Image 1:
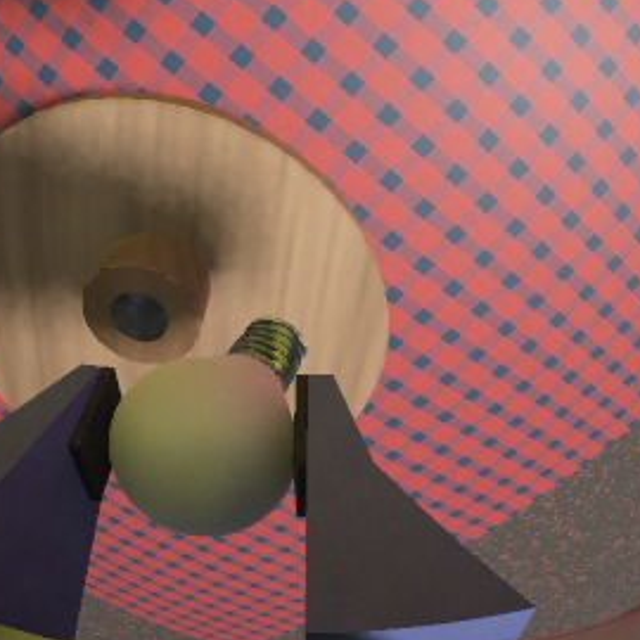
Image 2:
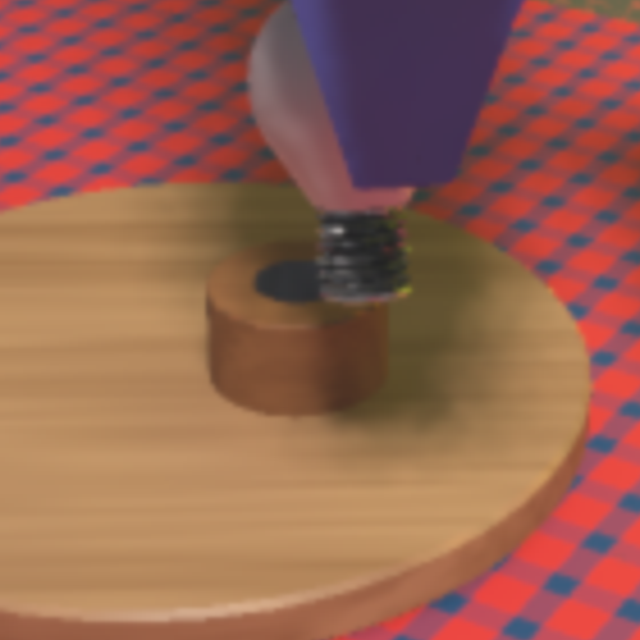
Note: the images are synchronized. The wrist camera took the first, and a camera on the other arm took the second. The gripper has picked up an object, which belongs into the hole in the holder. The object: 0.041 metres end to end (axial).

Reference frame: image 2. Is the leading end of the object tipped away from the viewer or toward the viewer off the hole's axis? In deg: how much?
19° toward
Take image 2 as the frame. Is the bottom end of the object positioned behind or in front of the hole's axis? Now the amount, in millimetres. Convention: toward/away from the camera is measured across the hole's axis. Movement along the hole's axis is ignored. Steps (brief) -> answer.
Image 2: leading end at (366, 295), hole at (297, 281)
Image 1: leading end at (276, 342), hole at (138, 317)
Let g be the gap along the axis, d the offset away from image 2's camera, and s the offset to the right in image 2
s ≈ 9.2 mm
In image 2 it looks -2.0 mm out along the axis: 0.87 g + 0.49 d - 0.01 s = -2.0
In image 1 it looks 23.8 mm across the axis (right is positive): -0.93 d - 0.36 s = 23.8
Solving: g = 14.2 mm, d = -29.2 mm
Answer: 29.2 mm in front
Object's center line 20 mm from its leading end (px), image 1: (226, 414)
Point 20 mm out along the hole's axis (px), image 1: (111, 378)
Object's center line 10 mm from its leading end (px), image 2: (361, 218)
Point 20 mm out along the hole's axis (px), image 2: (295, 155)
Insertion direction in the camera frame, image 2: [-0.04, 0.90, 0.43]
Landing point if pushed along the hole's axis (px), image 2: (366, 387)
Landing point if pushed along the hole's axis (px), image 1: (280, 300)
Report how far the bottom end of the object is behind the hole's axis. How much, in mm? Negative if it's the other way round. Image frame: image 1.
-14.6
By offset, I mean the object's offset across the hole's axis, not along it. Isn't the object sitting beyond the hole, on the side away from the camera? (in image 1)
No
